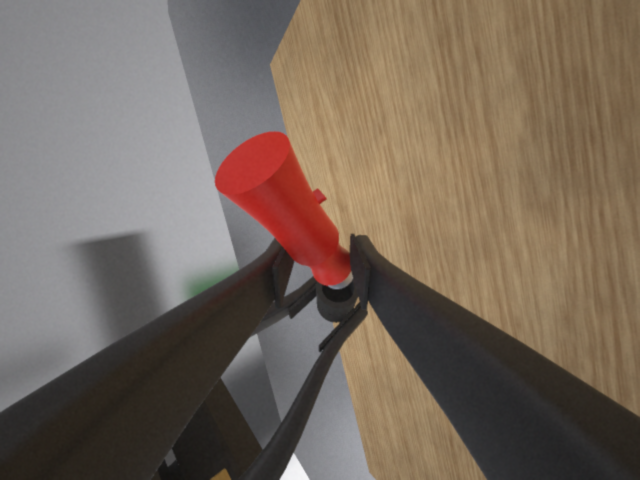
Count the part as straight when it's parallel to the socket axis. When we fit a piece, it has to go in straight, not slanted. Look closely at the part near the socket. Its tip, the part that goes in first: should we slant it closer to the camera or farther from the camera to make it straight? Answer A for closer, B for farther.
A

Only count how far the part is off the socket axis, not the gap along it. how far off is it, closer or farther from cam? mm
farther, 1.8 mm

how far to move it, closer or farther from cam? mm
closer, 1.8 mm

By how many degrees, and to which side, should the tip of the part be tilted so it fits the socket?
19° to the left

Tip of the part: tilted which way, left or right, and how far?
19° to the right
